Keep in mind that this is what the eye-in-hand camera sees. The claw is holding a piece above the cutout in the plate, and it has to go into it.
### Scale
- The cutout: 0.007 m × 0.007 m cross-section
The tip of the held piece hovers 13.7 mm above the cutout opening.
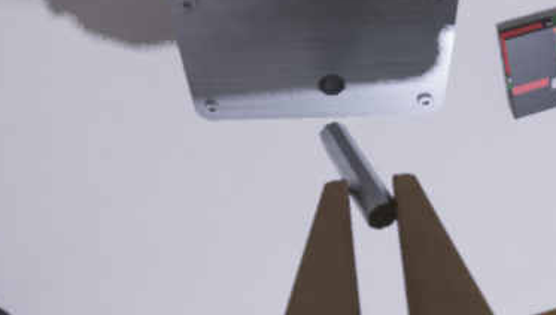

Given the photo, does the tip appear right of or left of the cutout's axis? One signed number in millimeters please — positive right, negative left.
0
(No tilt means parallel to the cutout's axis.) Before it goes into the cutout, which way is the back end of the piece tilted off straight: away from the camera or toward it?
The back end is tilted 12.8° toward the camera.
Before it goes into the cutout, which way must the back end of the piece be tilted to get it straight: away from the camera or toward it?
The back end must be tilted 12.8° away from the camera.
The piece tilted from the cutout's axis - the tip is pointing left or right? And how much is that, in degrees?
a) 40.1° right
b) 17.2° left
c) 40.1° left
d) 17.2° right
b
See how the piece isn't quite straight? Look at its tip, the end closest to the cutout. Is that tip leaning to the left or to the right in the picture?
Left
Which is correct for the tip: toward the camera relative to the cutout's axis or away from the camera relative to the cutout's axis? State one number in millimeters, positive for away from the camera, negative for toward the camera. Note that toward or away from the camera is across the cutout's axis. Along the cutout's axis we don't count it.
4
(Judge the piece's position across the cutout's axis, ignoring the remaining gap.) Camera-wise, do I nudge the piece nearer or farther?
nearer
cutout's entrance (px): [331, 85]
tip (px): [332, 134]
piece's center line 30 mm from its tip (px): [379, 210]
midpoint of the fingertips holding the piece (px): [370, 181]
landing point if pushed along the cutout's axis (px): [331, 97]
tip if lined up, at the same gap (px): [332, 121]
